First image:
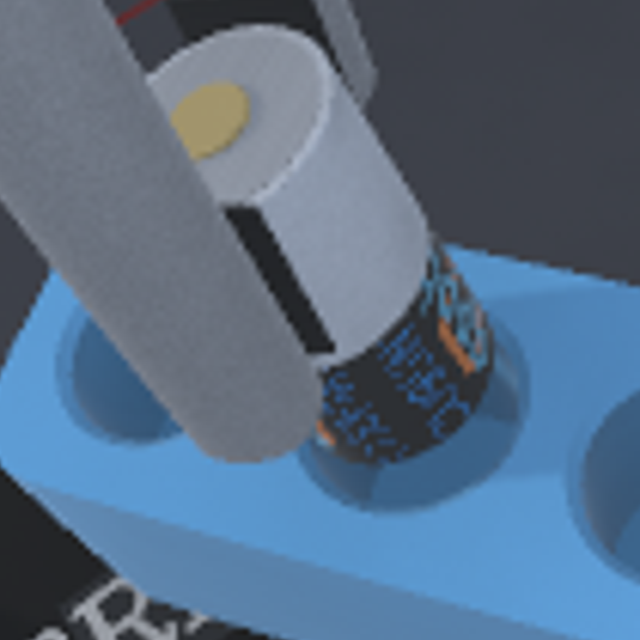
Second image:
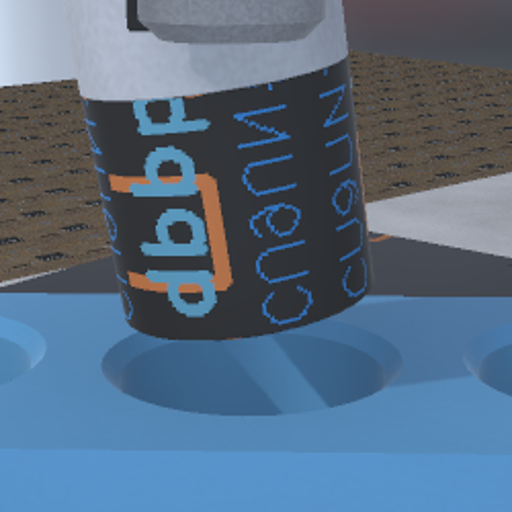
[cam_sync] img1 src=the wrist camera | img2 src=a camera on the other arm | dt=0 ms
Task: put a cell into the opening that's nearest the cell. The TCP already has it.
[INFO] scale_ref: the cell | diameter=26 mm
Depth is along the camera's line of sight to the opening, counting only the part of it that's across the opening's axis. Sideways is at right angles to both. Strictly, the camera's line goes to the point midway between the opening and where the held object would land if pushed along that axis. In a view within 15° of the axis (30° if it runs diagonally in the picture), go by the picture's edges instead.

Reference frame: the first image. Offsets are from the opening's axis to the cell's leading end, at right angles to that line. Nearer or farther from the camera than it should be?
farther

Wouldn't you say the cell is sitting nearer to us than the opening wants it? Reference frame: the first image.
No

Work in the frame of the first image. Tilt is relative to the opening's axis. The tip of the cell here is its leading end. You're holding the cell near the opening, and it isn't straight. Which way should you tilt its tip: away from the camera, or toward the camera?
away

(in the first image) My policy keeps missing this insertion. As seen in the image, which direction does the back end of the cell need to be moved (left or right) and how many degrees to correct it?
Right, 6 degrees

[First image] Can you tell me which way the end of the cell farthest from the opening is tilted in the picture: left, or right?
Left

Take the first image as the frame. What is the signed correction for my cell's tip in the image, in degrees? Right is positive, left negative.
-6°
